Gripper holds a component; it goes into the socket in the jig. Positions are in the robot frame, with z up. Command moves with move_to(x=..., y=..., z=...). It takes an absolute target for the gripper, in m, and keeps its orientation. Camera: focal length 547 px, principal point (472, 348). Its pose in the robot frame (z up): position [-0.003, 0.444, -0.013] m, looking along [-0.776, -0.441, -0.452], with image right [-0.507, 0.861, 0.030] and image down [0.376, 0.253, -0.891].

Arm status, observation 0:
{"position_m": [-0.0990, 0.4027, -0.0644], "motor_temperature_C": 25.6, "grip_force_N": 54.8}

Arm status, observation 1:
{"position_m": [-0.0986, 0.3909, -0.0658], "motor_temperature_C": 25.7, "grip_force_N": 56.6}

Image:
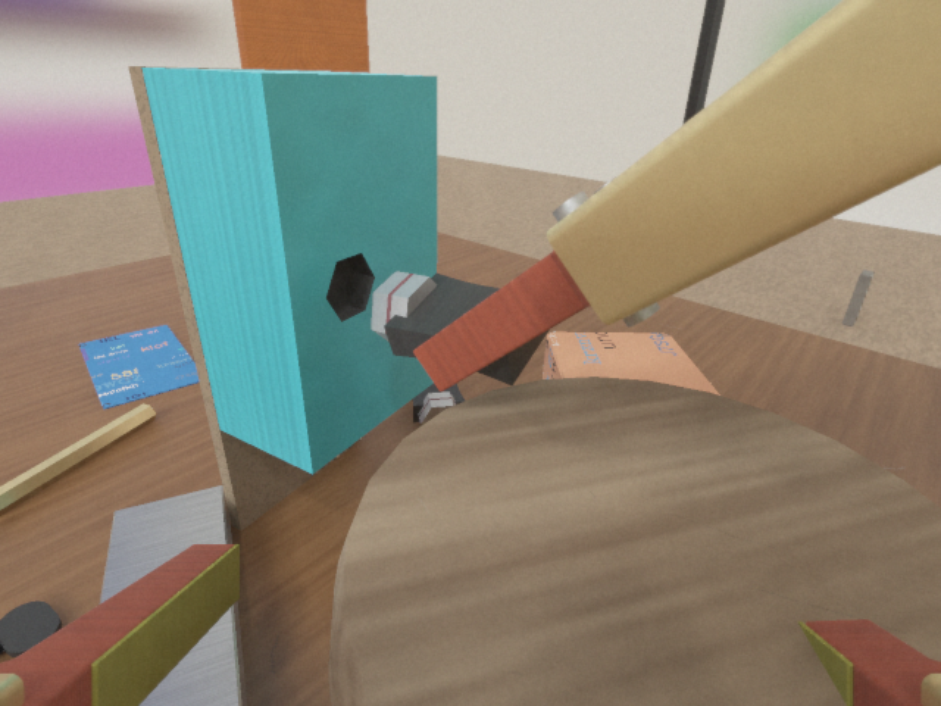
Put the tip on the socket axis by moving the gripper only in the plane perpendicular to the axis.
move_to(x=-0.0994, y=0.3909, z=-0.0637)
